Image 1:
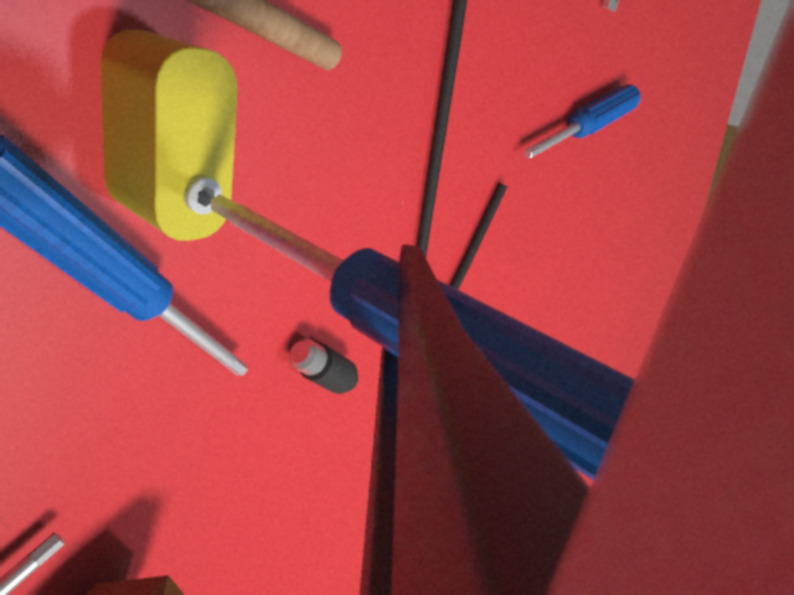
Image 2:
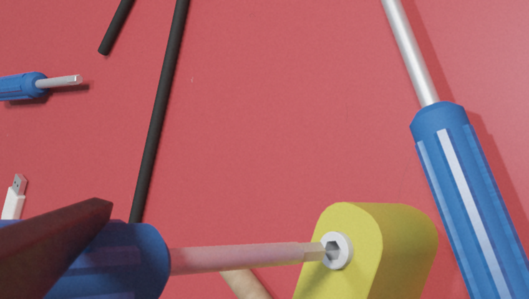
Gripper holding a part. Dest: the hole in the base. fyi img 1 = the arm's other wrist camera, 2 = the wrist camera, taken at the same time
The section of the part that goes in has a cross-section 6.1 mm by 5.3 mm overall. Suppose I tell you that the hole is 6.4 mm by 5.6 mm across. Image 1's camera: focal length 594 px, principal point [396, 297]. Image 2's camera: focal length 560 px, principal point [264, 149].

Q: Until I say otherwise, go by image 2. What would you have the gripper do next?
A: It's lined up and straight, so guide it straight in.
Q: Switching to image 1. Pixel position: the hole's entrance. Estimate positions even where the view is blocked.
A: [206, 196]
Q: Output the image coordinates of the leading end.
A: [218, 203]
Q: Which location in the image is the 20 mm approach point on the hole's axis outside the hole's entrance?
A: [245, 218]
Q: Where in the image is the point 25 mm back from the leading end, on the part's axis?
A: [270, 233]
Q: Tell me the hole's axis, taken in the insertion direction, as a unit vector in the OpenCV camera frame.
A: [-0.72, -0.40, 0.56]
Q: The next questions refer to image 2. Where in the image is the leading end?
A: [318, 251]
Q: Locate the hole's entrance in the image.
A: [332, 250]
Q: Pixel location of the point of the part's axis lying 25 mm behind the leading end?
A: [256, 255]
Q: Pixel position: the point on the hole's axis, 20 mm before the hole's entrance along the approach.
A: [286, 253]
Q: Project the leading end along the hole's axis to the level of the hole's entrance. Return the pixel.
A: [332, 250]
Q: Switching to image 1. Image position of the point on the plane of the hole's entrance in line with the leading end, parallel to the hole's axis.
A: [206, 196]
